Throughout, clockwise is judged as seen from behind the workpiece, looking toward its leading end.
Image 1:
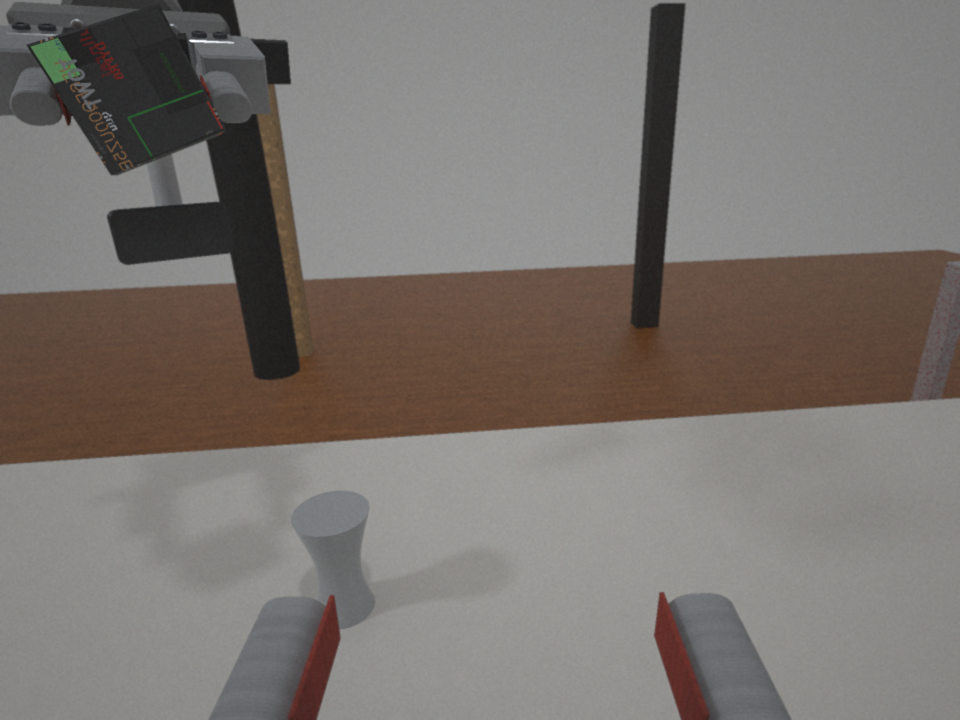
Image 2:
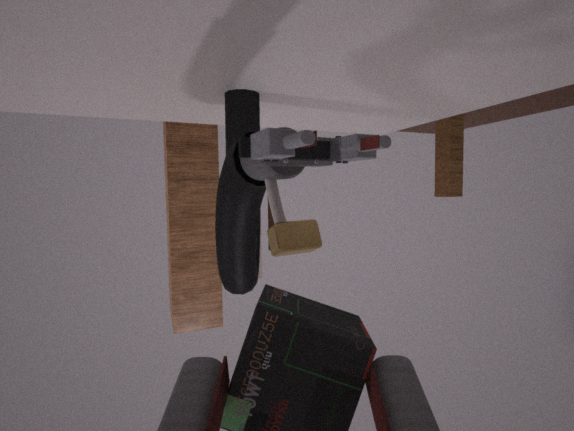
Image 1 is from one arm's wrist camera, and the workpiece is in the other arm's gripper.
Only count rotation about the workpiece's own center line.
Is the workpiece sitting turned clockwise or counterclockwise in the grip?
Clockwise
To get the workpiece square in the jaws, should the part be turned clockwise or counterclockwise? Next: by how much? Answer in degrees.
Counterclockwise, 19°
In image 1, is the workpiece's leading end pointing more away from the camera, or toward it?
Toward
